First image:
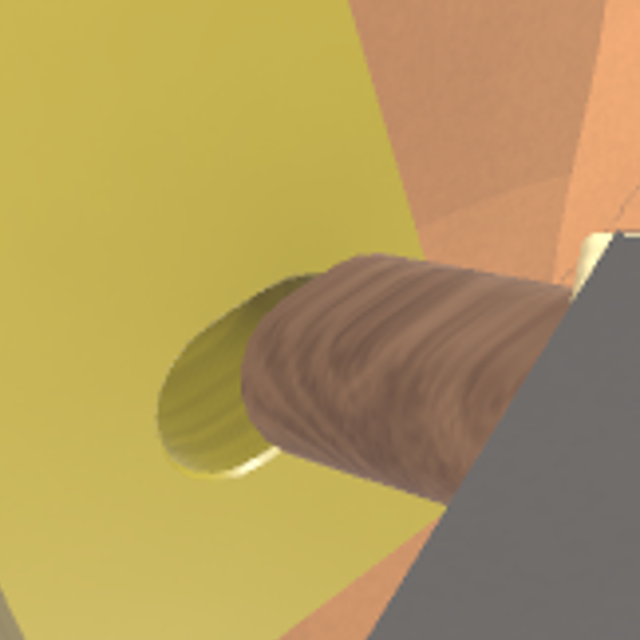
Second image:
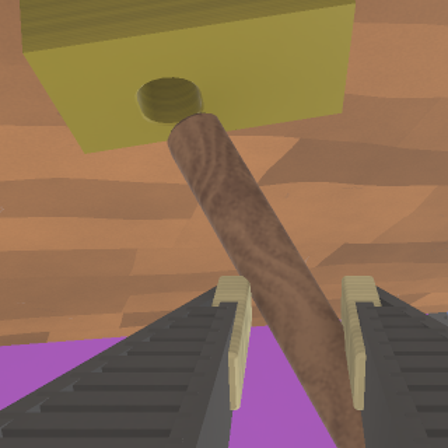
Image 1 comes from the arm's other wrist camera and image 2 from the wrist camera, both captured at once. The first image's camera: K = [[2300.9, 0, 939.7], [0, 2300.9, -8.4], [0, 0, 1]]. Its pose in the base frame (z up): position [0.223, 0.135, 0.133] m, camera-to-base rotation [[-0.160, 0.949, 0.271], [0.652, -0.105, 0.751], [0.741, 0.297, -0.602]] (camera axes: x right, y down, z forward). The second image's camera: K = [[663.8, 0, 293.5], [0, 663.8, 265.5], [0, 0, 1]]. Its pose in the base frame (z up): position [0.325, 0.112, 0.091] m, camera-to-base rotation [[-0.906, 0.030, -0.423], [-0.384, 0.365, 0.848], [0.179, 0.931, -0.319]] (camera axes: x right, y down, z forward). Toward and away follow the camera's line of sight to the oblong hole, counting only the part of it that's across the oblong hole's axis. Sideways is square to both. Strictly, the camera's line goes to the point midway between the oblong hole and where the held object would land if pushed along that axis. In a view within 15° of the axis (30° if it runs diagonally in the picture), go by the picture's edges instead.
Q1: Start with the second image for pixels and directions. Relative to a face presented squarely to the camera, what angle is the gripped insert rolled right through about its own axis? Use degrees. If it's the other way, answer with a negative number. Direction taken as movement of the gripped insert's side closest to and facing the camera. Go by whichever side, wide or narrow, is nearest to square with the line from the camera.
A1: +8
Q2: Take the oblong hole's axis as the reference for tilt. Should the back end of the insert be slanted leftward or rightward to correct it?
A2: It should be slanted leftward.
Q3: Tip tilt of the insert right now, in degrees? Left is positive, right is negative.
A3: +19°
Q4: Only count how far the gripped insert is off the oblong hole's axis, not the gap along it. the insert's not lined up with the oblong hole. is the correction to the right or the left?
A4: to the left
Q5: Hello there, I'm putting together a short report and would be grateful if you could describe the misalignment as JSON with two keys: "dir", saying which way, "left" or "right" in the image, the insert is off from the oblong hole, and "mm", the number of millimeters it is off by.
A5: {"dir": "right", "mm": 3}
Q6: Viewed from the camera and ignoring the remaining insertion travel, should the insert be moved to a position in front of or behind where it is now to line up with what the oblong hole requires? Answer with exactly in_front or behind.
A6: in_front
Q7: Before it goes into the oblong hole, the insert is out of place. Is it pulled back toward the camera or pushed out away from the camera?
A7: Pushed out
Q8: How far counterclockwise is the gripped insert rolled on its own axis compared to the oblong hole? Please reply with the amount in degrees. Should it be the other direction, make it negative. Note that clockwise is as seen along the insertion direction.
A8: 0
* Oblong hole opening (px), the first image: [265, 376]
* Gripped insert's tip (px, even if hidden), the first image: [338, 352]
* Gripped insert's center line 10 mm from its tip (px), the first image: [419, 372]
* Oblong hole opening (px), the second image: [170, 103]
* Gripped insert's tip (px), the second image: [192, 133]
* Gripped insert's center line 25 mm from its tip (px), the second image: [257, 244]
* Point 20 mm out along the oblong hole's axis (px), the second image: [183, 200]
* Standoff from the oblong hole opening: 6 mm
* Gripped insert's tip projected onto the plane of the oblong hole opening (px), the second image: [188, 108]
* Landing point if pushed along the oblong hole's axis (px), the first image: [286, 317]
